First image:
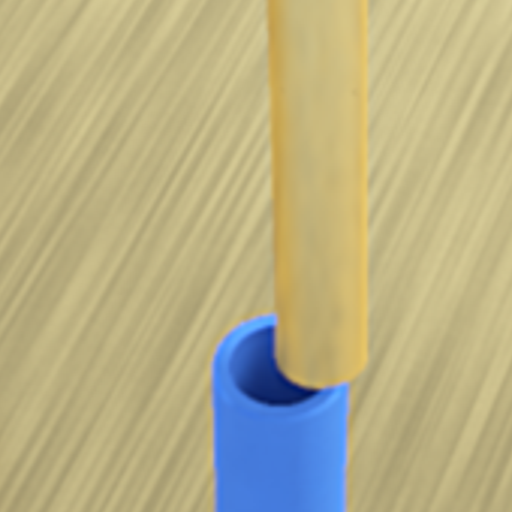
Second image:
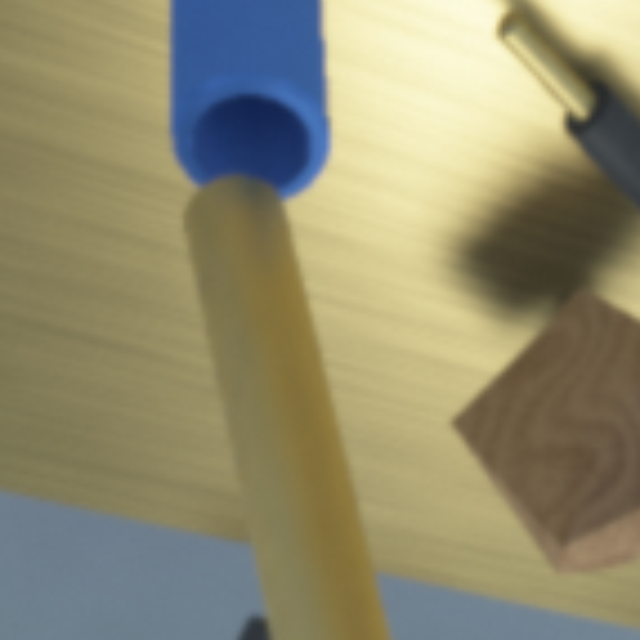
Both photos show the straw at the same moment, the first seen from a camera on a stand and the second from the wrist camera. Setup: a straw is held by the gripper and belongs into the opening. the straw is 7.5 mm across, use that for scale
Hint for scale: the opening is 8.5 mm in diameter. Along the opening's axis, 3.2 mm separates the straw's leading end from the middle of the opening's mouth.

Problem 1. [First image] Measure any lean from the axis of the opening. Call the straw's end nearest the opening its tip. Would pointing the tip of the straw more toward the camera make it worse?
Yes

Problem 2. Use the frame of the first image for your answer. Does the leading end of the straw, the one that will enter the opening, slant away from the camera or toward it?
toward

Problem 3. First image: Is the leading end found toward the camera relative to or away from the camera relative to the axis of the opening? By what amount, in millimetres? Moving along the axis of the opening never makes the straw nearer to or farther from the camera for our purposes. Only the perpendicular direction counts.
toward, 1.4 mm

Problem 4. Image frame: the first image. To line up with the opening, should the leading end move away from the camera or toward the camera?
away
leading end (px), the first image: x=321, y=355
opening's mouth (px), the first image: x=280, y=365
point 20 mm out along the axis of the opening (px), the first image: x=280, y=206
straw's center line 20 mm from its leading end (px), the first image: x=319, y=166
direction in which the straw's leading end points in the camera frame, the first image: [-0.02, 0.81, 0.58]
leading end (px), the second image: x=234, y=219
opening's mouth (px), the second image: x=251, y=146
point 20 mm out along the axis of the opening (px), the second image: x=259, y=371
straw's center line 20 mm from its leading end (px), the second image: x=285, y=438
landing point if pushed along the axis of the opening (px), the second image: x=233, y=185
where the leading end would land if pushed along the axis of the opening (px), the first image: x=321, y=379

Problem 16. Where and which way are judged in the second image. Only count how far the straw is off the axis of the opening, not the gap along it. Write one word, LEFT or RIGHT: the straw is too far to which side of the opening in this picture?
LEFT

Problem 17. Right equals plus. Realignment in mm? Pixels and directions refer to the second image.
1.4 mm
